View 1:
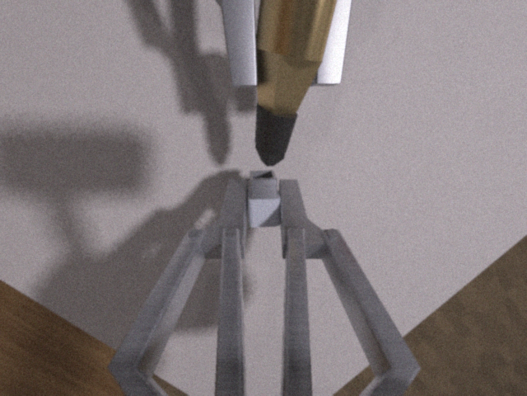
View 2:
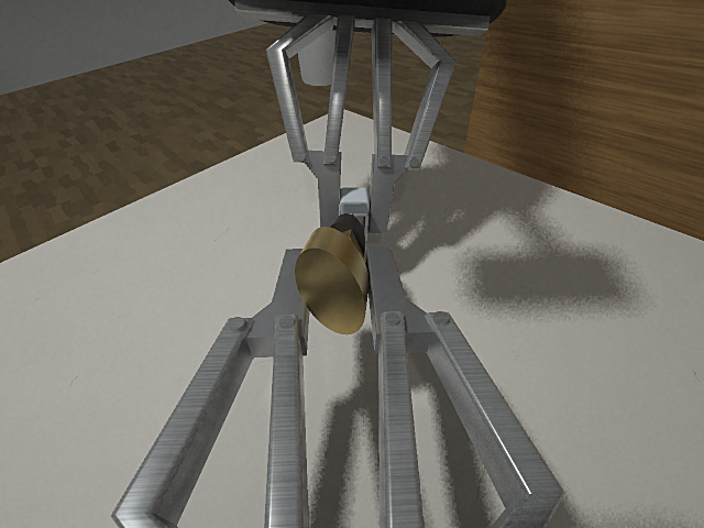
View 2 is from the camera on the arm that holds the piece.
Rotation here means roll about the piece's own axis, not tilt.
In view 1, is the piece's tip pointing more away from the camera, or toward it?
Away

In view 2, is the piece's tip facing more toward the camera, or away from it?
Away

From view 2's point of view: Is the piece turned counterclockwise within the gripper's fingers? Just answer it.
Yes
